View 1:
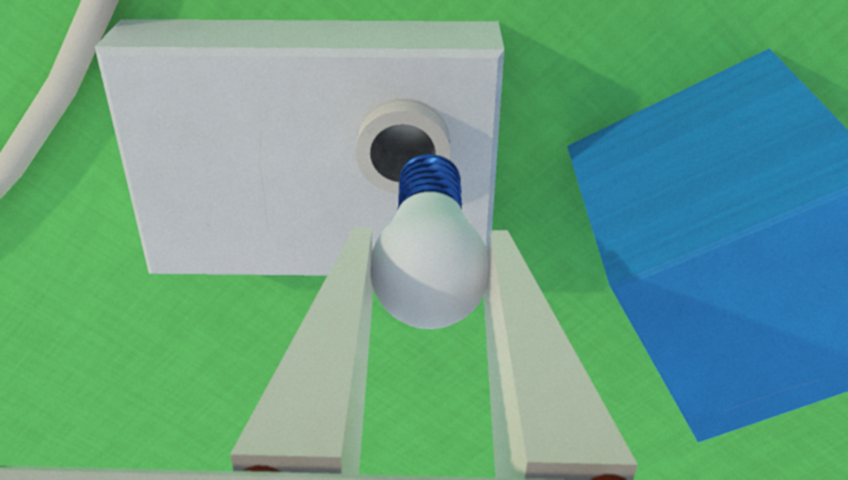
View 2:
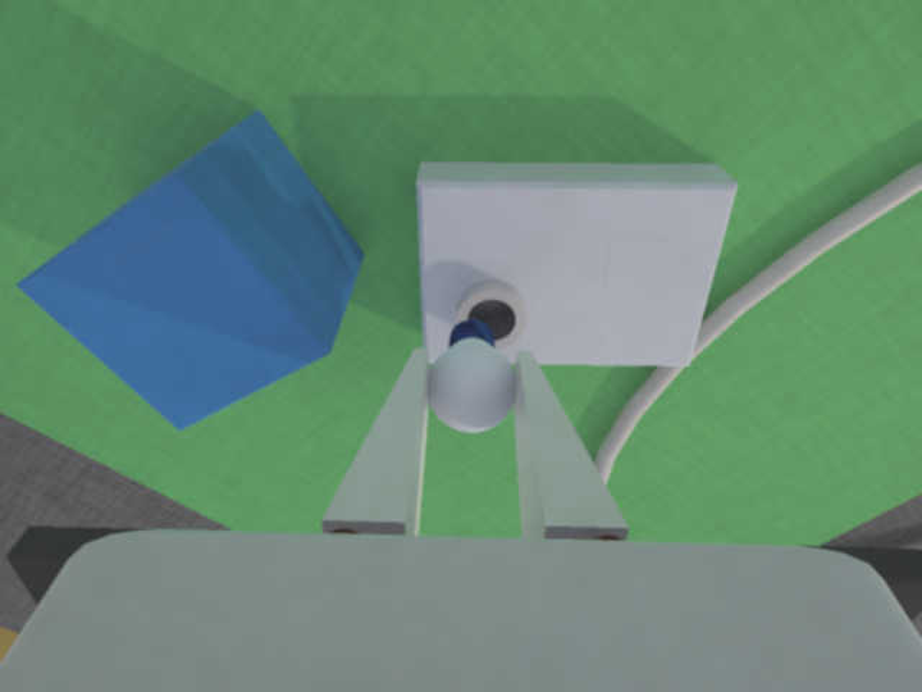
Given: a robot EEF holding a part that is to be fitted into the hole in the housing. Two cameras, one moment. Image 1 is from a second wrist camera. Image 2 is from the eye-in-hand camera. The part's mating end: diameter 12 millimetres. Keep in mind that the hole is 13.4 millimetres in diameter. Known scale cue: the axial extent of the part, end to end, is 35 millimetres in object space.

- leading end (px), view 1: (430, 177)
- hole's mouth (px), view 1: (402, 154)
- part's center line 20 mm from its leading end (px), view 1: (429, 248)
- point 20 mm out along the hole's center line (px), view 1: (399, 207)
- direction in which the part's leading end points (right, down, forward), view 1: [0.01, -0.67, 0.74]
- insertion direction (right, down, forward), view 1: [0.01, -0.57, 0.82]
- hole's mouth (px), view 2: (491, 320)
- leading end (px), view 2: (471, 339)
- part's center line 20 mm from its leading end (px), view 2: (471, 376)
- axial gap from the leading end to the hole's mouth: 9.3 mm
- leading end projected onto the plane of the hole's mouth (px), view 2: (471, 320)
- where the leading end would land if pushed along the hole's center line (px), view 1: (429, 154)
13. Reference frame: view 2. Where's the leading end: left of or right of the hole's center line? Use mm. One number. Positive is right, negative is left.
-5.5
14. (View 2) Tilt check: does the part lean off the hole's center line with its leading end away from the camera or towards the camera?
away
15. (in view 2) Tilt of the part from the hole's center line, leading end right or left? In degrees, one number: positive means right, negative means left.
-0.3
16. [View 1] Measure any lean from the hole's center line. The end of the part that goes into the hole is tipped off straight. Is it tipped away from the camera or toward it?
toward
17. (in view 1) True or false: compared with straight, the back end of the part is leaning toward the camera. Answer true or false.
false
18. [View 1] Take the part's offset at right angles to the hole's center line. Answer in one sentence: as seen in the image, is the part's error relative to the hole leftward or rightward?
Its error is rightward.
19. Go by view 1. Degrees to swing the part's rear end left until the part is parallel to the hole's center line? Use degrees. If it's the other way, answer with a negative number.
0.2
